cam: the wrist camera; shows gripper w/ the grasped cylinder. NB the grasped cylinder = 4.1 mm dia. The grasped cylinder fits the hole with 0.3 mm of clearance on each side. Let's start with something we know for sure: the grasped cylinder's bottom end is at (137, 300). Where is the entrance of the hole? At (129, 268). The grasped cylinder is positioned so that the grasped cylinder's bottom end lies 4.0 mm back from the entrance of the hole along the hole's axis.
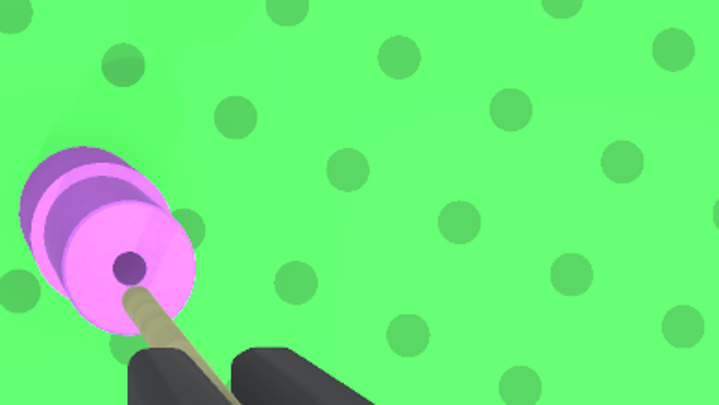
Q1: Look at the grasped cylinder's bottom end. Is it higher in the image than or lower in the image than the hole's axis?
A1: Lower

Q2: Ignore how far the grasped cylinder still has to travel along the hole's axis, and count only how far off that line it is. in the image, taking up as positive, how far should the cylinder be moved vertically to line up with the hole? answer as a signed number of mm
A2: +3 mm

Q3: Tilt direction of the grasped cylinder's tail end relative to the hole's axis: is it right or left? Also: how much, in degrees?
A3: 0 degrees
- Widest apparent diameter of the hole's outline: 34 px
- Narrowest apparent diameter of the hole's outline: 34 px
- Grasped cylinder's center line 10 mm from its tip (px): (155, 325)
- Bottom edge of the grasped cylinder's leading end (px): (137, 316)
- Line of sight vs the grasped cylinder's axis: 20 degrees
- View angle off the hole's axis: 19 degrees
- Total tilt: 0 degrees
